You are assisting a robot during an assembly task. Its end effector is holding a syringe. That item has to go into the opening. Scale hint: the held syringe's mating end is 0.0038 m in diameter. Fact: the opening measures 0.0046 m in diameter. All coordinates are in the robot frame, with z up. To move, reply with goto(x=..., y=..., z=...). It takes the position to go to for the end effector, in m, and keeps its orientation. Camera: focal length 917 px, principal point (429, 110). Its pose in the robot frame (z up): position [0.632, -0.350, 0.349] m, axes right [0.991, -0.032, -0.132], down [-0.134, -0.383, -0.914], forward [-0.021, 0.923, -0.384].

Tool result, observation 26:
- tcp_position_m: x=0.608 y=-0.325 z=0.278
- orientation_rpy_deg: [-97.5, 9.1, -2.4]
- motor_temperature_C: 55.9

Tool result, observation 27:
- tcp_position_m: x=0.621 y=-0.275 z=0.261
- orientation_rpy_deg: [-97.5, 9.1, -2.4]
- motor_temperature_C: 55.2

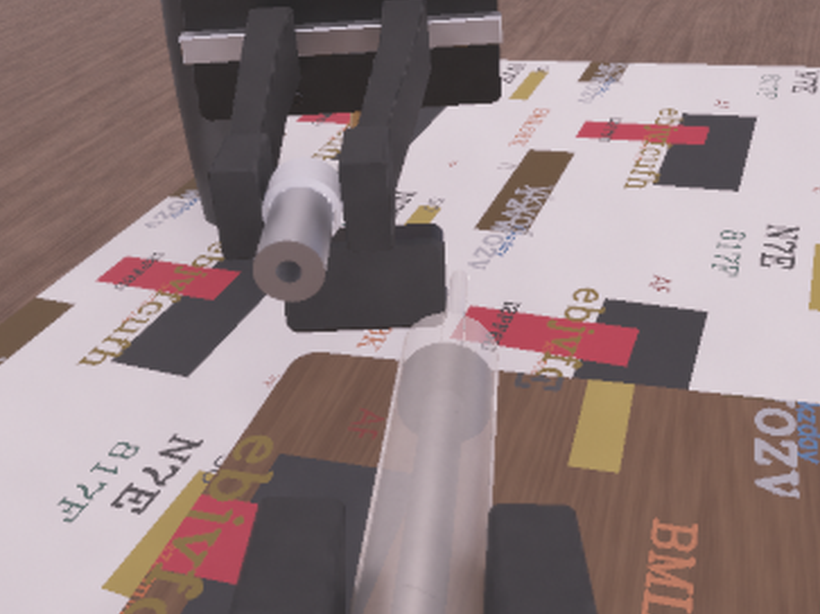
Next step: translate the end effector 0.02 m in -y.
goto(x=0.621, y=-0.295, z=0.261)
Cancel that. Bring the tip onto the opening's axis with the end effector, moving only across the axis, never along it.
goto(x=0.591, y=-0.274, z=0.266)
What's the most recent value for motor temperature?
55.2 C
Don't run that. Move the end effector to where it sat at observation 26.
goto(x=0.608, y=-0.325, z=0.278)
